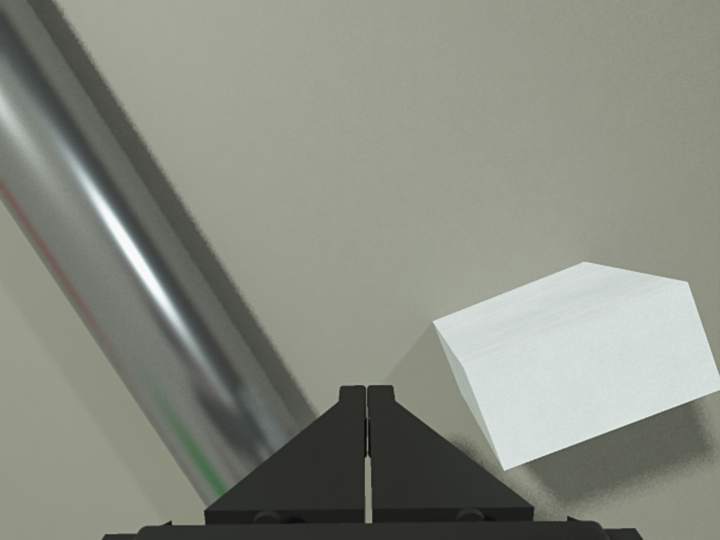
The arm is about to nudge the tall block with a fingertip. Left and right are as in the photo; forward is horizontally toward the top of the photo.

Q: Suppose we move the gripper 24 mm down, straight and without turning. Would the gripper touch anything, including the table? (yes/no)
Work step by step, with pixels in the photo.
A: Path of the gripper's tip: (366, 403) to (366, 377)
Height above the table: 48 mm to 25 mm
Nothing is in the way.
Answer: no

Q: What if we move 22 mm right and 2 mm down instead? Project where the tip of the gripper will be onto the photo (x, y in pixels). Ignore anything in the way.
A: (441, 401)

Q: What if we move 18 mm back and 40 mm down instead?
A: (366, 408)
